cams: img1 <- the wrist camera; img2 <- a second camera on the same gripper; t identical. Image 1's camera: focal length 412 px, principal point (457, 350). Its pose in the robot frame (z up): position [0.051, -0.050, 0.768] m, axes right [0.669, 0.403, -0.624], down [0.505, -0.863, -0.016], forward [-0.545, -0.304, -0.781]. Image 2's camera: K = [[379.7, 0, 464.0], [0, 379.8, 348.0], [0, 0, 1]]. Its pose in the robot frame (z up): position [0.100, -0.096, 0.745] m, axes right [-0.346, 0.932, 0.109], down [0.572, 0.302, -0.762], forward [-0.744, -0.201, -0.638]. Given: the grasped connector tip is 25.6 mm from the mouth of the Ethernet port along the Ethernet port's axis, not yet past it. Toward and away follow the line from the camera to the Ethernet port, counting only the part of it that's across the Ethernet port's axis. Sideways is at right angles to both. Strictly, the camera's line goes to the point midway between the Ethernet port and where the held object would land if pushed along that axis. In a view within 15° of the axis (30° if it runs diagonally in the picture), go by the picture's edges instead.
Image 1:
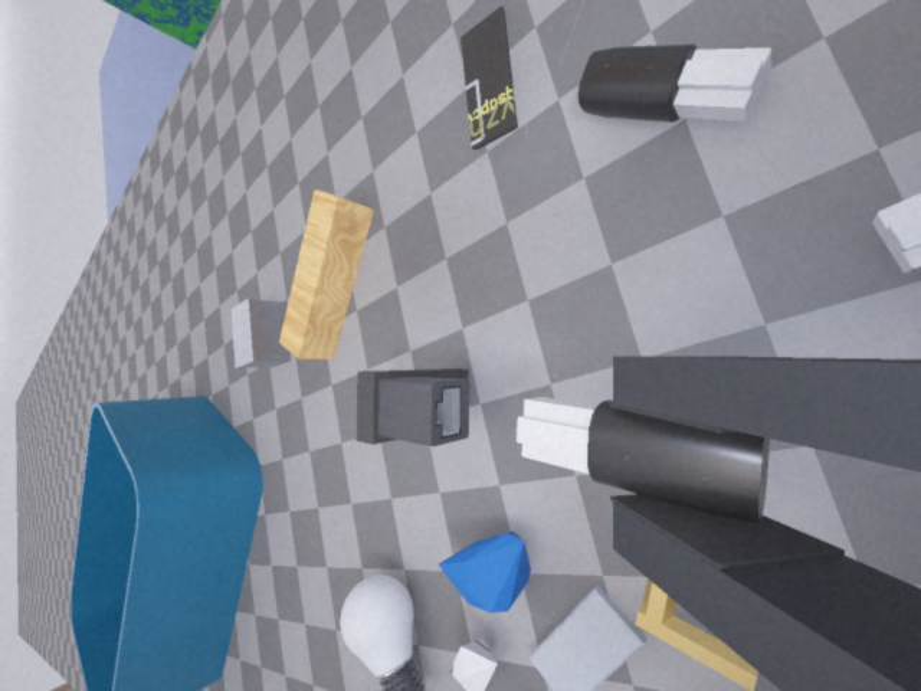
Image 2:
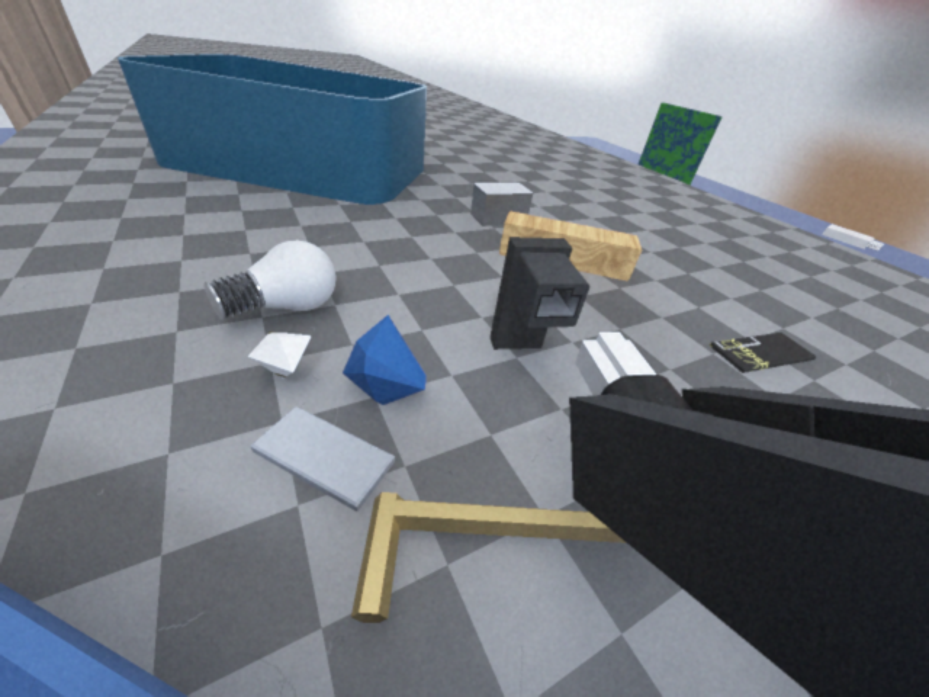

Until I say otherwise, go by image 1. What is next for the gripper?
Tilt the grasped connector's tail end 4° up in the image, pivoting on its leading end. Move the grasped connector 1 mm up in the image and 5 mm away from the camera. Then push it straight in.
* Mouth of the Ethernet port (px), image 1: (451, 411)
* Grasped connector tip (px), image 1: (531, 425)
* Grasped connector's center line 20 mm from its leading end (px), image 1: (628, 445)
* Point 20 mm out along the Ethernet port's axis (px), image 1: (519, 419)
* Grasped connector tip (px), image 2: (601, 351)
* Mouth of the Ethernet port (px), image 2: (558, 306)
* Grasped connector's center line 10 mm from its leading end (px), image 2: (620, 379)
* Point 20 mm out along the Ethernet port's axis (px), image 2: (586, 350)
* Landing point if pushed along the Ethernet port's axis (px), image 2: (562, 292)
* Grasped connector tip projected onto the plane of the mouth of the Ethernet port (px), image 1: (439, 413)

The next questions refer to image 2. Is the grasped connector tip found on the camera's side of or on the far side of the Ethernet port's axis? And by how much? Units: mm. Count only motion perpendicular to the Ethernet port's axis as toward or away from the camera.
4 mm to the camera's side

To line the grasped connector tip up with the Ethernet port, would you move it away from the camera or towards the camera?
Away
